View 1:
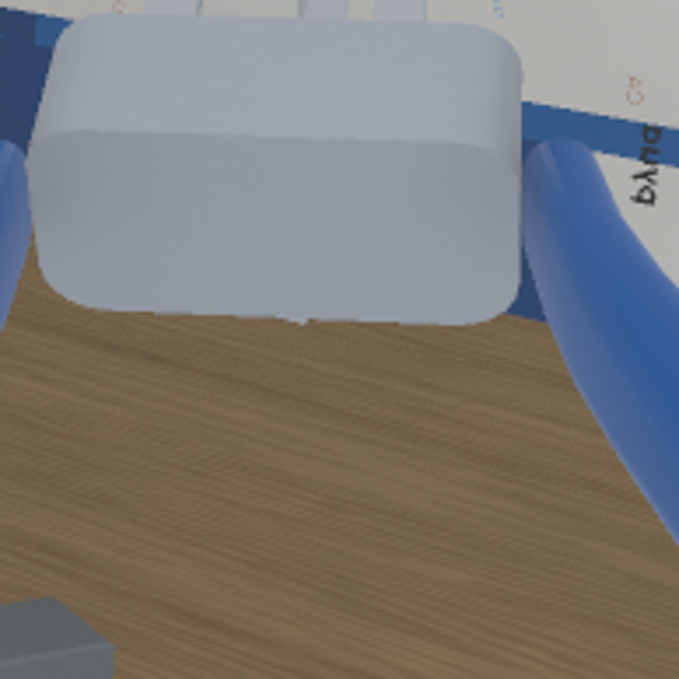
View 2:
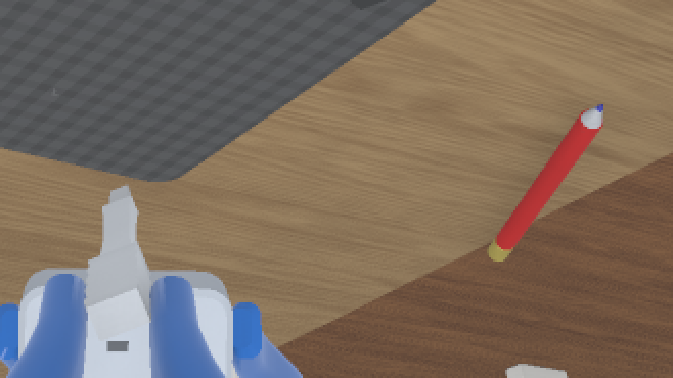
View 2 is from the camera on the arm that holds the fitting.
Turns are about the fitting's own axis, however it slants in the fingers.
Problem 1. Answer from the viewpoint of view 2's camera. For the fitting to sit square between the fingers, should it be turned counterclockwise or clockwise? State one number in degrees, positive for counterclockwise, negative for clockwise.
-23
